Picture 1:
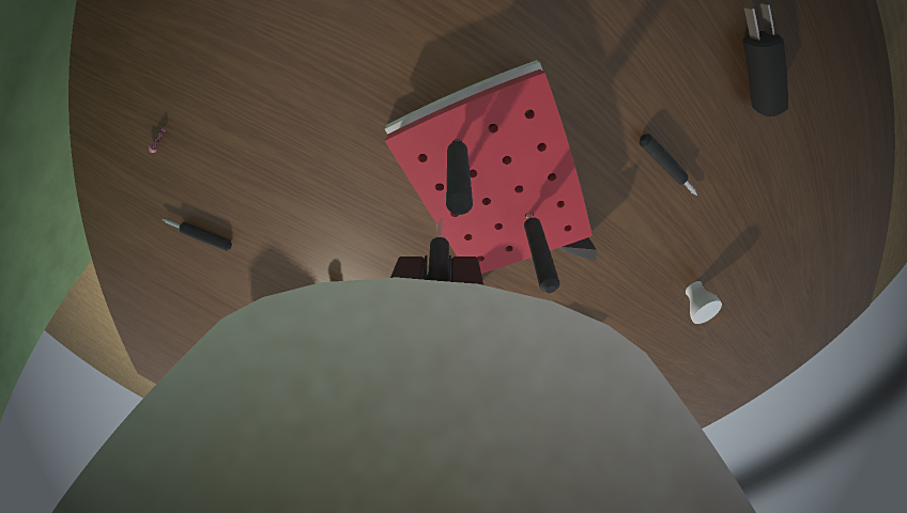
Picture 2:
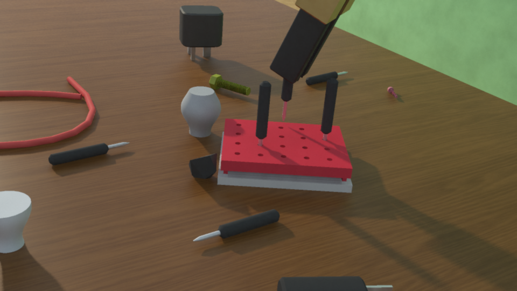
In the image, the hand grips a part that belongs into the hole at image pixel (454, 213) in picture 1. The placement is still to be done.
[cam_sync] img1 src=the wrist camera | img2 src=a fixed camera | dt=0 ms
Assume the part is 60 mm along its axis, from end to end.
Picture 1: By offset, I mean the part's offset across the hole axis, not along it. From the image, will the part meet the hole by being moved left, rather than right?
No

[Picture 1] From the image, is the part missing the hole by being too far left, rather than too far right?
Yes

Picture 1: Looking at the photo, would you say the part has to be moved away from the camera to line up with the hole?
No

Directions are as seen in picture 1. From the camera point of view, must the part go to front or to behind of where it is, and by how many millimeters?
To front, 1.1 mm
